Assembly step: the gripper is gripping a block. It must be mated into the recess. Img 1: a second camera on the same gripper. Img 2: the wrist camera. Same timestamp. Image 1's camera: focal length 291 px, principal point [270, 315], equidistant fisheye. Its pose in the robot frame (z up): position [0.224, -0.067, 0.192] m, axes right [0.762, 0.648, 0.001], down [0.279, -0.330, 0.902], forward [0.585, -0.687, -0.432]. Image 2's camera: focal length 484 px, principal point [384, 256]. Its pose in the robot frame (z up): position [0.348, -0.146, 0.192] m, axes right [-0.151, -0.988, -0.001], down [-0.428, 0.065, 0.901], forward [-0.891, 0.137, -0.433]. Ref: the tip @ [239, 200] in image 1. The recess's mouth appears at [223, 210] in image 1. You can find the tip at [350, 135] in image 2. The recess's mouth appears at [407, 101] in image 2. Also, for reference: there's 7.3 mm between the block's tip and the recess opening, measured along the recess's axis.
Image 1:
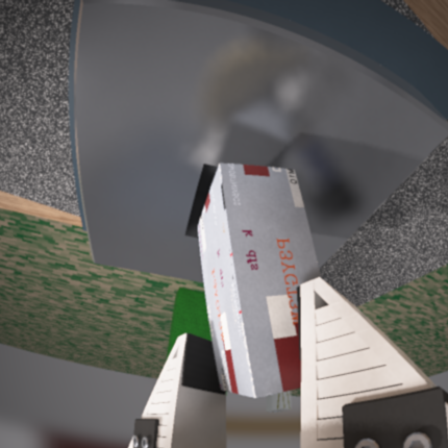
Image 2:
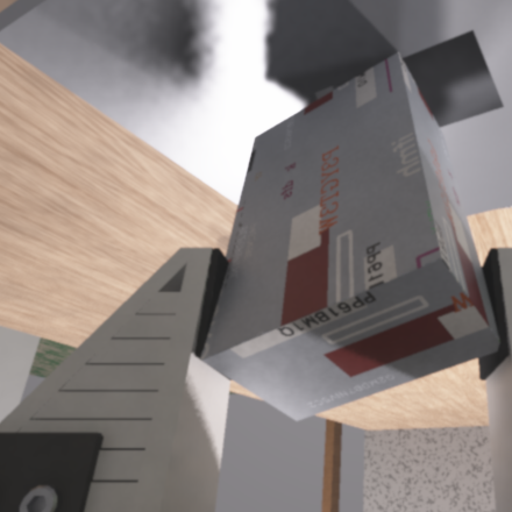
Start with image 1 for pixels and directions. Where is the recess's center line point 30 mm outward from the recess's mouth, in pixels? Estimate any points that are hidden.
[214, 274]
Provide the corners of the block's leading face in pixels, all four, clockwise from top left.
[219, 162], [294, 169], [253, 225], [197, 226]
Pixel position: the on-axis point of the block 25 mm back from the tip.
[251, 268]
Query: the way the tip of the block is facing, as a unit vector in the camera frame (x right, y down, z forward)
[-0.17, -0.98, 0.14]
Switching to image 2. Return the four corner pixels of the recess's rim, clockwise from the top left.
[308, 95], [473, 29], [503, 106], [360, 153]
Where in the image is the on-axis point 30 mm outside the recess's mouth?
[410, 210]
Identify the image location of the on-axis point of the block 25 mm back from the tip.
[351, 201]
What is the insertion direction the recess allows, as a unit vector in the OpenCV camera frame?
[0.00, -0.90, 0.43]
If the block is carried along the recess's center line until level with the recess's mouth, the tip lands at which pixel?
[351, 111]
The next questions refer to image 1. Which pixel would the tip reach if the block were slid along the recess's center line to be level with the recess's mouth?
[241, 186]
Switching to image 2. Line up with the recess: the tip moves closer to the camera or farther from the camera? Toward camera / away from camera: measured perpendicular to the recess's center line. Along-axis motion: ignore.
Closer
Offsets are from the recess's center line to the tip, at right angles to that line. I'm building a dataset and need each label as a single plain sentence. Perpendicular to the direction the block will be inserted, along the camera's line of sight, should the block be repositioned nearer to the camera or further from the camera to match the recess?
It should be repositioned nearer to the camera.
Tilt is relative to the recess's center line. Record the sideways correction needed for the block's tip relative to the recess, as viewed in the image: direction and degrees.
Right, 3°
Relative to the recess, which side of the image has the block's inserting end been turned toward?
Left
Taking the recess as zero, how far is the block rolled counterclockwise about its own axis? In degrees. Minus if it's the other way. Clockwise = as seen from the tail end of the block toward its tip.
2
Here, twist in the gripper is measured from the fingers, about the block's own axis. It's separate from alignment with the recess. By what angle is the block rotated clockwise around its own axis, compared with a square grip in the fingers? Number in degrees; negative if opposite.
-29
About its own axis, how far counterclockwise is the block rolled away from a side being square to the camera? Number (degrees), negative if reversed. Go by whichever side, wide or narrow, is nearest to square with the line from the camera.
31
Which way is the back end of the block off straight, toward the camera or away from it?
Toward the camera, by 20°.
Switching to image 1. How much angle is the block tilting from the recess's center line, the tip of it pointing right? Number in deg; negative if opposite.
-13
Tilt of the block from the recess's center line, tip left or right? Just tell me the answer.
Left
